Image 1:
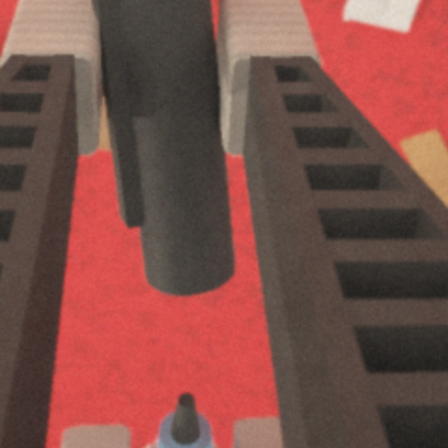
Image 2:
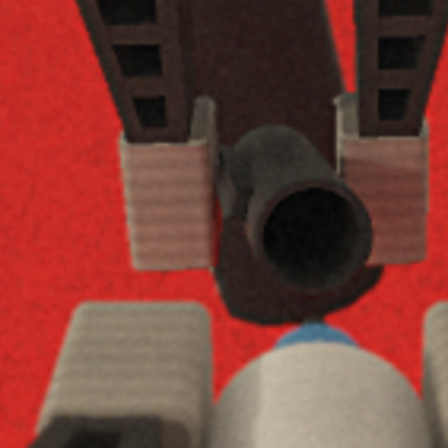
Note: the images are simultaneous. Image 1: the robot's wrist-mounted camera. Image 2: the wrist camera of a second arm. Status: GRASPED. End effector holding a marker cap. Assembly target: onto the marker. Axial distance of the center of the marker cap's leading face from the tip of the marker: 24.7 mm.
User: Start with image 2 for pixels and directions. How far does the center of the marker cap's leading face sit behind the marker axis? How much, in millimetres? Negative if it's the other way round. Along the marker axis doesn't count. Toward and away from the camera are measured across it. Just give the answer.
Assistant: 1
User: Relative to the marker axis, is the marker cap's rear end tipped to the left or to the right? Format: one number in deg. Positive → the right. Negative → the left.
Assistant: -6.5
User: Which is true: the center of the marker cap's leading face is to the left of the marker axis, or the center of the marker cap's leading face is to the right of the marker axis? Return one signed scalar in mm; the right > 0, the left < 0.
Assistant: 0
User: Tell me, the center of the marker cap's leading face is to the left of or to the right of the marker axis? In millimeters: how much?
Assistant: 0 mm
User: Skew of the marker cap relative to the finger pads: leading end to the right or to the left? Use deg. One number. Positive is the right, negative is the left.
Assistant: 6.7
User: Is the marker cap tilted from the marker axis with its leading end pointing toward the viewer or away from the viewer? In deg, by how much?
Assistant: 11.7° toward
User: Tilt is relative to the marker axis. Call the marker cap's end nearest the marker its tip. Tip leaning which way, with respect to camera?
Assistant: Toward the camera.
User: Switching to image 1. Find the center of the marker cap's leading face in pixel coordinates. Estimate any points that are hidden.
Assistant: (190, 271)
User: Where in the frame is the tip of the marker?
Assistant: (186, 399)
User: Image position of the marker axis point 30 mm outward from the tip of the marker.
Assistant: (191, 249)
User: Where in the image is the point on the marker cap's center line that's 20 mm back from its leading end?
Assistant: (176, 143)
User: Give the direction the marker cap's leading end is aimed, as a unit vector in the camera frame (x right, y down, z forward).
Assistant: [0.10, 0.97, 0.24]
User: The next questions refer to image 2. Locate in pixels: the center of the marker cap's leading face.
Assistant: (313, 238)
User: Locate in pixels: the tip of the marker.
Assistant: (315, 329)
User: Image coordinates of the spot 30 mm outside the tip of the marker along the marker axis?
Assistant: (311, 208)
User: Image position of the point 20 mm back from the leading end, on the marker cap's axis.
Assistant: (294, 206)
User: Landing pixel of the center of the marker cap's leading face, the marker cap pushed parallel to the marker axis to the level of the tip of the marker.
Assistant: (316, 343)
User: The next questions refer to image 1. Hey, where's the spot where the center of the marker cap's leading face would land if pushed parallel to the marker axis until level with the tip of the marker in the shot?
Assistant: (186, 391)
